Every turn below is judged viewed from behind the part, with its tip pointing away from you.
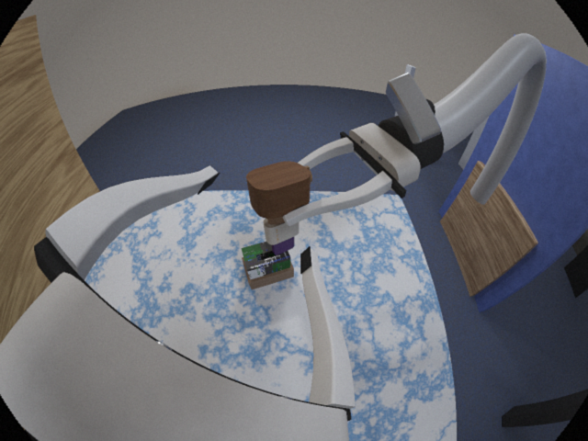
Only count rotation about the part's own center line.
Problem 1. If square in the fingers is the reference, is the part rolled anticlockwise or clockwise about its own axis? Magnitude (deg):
anticlockwise, 10 deg
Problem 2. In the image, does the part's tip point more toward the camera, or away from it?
away
